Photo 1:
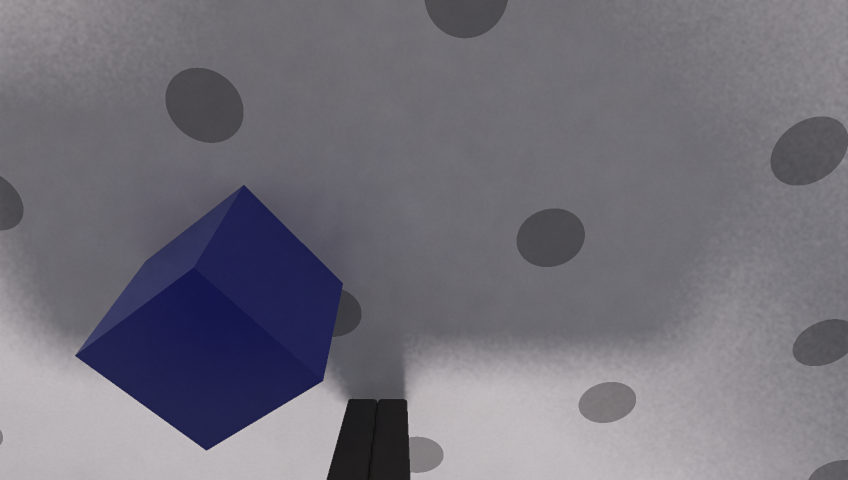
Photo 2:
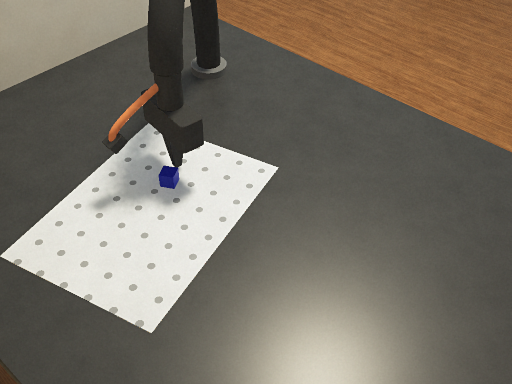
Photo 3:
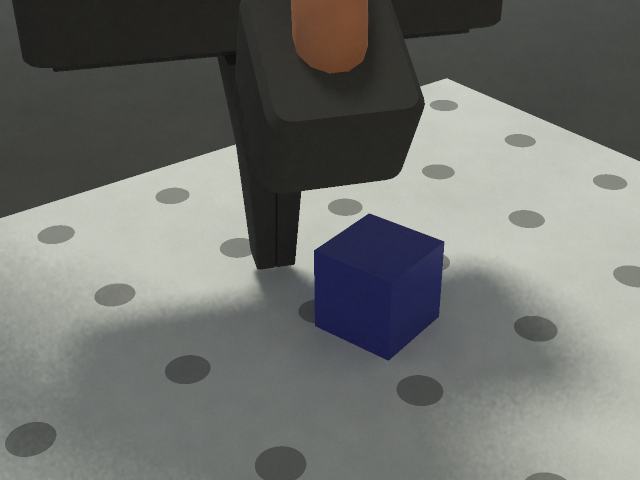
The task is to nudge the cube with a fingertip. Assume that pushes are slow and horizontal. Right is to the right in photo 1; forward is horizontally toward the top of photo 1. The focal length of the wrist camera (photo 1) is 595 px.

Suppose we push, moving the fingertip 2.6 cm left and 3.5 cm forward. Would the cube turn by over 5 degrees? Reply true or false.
false

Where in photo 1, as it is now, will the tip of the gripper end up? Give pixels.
(250, 301)

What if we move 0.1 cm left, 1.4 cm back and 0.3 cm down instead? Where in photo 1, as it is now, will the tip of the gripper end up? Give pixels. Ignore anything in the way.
(377, 447)

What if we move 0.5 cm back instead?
(380, 430)
